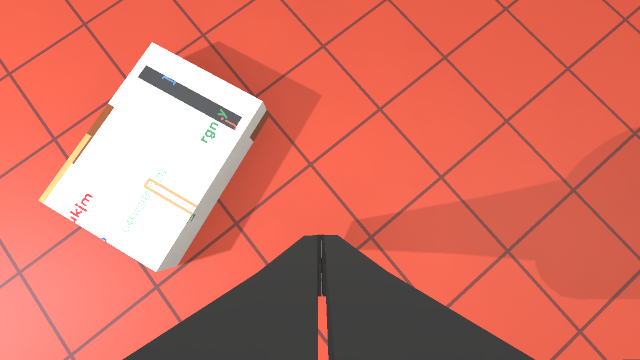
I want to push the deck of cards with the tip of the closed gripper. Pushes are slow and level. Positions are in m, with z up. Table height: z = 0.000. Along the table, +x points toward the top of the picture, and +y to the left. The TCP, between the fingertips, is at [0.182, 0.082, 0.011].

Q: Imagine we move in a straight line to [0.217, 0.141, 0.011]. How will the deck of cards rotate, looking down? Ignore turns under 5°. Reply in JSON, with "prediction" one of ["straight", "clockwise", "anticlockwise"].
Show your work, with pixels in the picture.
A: The push goes from [321, 246] to [195, 169].
In the picture, it goes mostly left.
The center of mass is at [164, 154].
The push's line passes through the center of mass.
Pushing left, through the center of mass, slides it with almost no turn.
Answer: {"prediction": "straight"}

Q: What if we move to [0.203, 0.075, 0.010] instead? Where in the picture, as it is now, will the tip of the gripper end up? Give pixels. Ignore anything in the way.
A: [335, 199]

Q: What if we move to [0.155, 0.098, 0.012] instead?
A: [283, 311]
